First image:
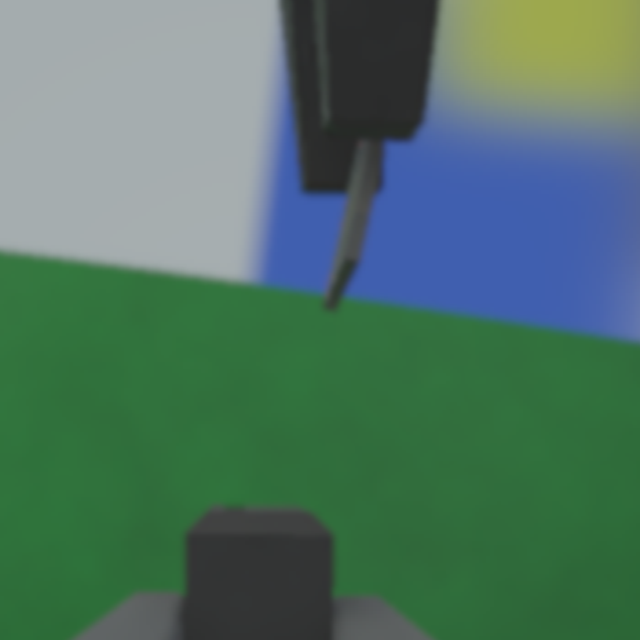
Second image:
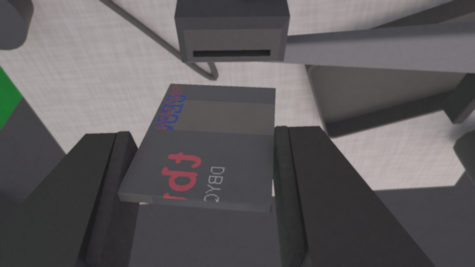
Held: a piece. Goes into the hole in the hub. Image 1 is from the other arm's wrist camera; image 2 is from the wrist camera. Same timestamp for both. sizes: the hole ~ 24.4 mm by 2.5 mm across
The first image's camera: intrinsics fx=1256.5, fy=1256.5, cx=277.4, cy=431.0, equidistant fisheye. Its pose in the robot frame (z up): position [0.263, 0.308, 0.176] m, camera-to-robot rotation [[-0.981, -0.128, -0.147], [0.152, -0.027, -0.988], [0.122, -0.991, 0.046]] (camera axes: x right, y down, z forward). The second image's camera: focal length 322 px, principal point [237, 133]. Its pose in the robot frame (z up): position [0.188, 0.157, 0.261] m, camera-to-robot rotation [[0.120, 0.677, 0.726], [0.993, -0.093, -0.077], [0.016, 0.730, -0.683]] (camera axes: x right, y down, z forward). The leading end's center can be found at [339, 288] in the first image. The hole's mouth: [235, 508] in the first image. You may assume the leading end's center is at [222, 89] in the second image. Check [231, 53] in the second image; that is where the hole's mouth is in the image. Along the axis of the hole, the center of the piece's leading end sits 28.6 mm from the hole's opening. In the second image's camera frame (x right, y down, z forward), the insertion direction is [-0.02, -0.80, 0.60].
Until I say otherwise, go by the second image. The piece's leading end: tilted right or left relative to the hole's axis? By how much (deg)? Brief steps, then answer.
Leading end at [222, 89]
30 mm back along its center line: [195, 193]
If it were straight, that would be at [221, 213]
The difference has a component of 24.1 px left
At about 6.07 px/mm, that's 24.1 / 6.07 = 4.0 mm
Its rear end leans asin(4.0 / 30) = 8° that way, so its leading end points right
Answer: Right, 8°

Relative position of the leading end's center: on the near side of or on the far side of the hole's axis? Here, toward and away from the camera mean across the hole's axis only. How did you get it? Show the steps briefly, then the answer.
The second image: leading end at [222, 89], hole at [231, 53]
The first image: leading end at [339, 288], hole at [235, 508]
Let g be the gap along the axis, d the offset away from the second image's camera, and s the offset to the right in the second image
s ≈ -2.4 mm
In the second image it looks 7.9 mm out along the axis: 0.63 g + 0.78 d + 0.01 s = 7.9
In the first image it looks 28.7 mm out along the axis: 1.0 g - 0.02 s = 28.7
Solving: g = 28.7 mm, d = -13.0 mm
Answer: Near side

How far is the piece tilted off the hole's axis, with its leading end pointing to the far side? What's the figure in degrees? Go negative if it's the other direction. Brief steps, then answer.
If it were straight, the piece would be seen about 45° from end-on
It's seen about 34° from end-on
Its rear end leans 45 - 34 = 11° to the near side, so its leading end points to the far side
Answer: 11

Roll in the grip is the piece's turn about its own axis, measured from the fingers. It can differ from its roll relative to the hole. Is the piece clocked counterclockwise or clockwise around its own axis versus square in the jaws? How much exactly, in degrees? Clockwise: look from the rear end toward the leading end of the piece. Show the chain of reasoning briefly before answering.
Across its leading end, its midline runs from [171, 86] to [275, 91]
Square in the fingers, that would run from [171, 87] to [275, 90]
So it's rolled about 1° clockwise
Answer: Clockwise, 1°

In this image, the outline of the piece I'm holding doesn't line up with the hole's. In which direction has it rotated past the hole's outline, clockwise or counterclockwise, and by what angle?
Counterclockwise, 2°.

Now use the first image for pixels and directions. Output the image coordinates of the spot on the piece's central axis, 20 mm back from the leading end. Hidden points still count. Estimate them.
[369, 150]

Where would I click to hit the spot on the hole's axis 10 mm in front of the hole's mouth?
[236, 429]

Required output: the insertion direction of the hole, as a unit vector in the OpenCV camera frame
[-0.01, 1.00, -0.04]

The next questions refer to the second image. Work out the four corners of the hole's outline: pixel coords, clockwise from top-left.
[192, 50], [270, 49], [270, 56], [193, 57]

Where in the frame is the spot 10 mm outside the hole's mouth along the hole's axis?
[232, 75]

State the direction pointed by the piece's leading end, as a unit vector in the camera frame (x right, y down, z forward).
[0.11, -0.65, 0.75]

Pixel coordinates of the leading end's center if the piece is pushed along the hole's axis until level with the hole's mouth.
[223, 16]

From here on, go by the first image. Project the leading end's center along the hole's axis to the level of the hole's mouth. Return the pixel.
[337, 509]

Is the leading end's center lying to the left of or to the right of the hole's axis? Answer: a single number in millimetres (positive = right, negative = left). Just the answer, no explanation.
13.0

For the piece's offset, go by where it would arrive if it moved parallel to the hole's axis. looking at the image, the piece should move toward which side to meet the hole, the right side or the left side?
the left side
